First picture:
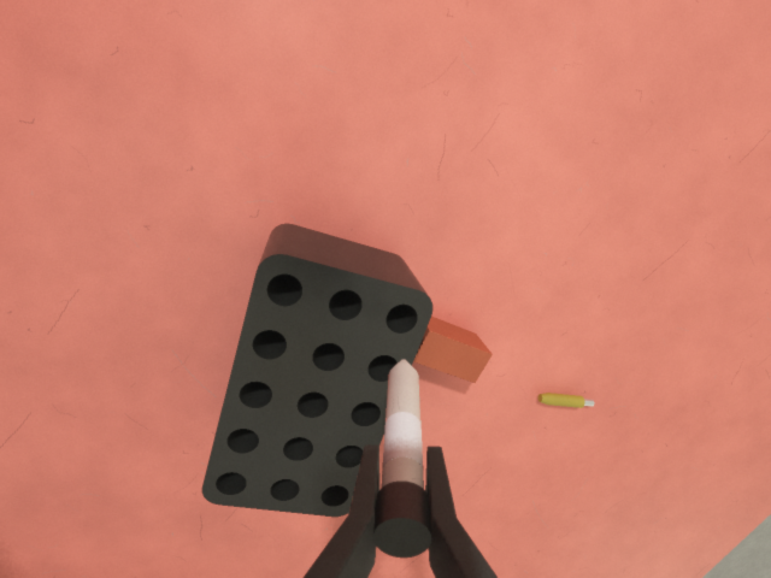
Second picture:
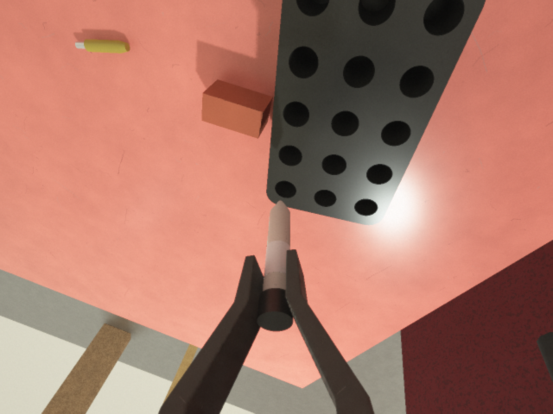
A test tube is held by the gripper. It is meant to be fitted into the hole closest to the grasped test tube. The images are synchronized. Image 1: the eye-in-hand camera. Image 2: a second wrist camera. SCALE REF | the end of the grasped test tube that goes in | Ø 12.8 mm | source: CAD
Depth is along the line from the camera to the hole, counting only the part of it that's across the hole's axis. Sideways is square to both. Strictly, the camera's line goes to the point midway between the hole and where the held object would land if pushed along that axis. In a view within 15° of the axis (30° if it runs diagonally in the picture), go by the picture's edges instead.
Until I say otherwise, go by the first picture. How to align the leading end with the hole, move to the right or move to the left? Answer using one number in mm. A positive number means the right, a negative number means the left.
7.4
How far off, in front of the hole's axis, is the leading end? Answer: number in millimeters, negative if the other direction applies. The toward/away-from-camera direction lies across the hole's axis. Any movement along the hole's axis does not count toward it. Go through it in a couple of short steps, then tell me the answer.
The first picture: leading end at [403, 362], hole at [401, 319]
The second picture: leading end at [280, 202], hole at [285, 189]
Let g be the gap along the axis, d the offset away from the first picture's camera, and s the offset to the right in the first picture
s ≈ -7.4 mm
In the first picture it looks 17.9 mm out along the axis: 0.47 g + 0.88 d + 0.03 s = 17.9
In the second picture it looks 8.9 mm out along the axis: 0.64 g - 0.5 d + 0.58 s = 8.9
Solving: g = 25.9 mm, d = 6.8 mm
Answer: -6.8
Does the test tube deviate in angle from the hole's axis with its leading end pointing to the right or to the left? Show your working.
Leading end at [403, 362]
50 mm back along its center line: [403, 443]
If it were straight, that would be at [433, 439]
The difference has a component of 30.0 px to the left
At about 2.95 px/mm, that's 30.0 / 2.95 = 10.2 mm
Its back end leans asin(10.2 / 50) = 12° that way, so its leading end points to the right
Answer: Right
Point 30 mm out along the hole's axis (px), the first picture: [415, 348]
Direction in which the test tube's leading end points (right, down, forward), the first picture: [0.04, -0.39, 0.92]
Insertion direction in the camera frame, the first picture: [-0.17, -0.36, 0.92]
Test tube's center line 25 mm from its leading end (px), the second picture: [279, 228]
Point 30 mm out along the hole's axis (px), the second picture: [275, 217]
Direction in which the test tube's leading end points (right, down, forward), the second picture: [0.04, -0.61, 0.79]
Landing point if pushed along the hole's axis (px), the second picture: [288, 179]
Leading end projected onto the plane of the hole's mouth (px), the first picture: [393, 335]
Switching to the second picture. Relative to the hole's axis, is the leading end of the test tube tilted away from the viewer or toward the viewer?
Away
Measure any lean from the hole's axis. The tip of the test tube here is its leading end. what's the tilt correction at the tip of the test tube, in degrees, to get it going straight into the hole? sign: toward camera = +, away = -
+7°
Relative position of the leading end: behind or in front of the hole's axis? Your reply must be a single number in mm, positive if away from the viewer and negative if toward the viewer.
-10.1
